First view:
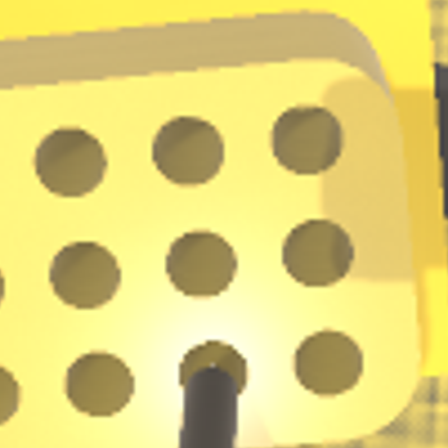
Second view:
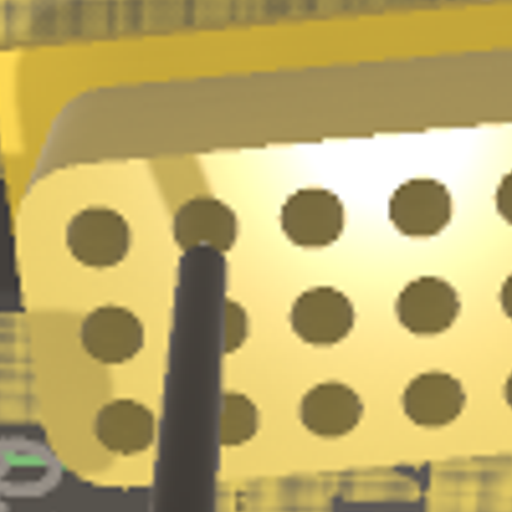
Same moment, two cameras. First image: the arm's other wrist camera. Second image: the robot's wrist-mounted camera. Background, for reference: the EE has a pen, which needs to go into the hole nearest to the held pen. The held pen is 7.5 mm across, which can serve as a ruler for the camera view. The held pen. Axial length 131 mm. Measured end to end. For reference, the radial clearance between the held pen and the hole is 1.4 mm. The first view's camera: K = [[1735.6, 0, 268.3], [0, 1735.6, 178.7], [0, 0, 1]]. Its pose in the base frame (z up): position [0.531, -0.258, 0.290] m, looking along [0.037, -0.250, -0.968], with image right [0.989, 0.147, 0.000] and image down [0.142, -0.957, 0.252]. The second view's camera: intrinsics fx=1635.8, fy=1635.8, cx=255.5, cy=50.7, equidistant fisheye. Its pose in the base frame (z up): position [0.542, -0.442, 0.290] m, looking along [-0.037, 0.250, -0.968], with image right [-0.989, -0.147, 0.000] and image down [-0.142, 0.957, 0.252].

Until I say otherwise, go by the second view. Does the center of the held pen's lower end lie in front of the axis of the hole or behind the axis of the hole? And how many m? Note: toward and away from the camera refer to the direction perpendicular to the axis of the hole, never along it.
0.0019 m behind

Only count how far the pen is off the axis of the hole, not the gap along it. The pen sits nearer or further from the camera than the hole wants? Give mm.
Further, 1.9 mm.

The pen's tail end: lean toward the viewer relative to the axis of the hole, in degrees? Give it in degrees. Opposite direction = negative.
0
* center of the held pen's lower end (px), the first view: (213, 367)
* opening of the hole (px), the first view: (213, 374)
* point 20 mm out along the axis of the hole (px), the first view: (209, 427)
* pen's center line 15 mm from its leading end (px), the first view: (210, 406)
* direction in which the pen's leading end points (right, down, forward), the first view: [0.00, -0.25, 0.97]
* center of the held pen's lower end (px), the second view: (204, 244)
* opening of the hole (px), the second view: (205, 228)
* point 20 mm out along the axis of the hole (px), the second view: (201, 277)
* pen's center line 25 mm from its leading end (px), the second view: (199, 308)
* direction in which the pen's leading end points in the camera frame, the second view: [0.00, -0.25, 0.97]
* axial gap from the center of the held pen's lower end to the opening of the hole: 0.0021 m
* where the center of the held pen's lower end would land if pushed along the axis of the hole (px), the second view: (204, 239)
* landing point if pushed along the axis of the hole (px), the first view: (214, 362)
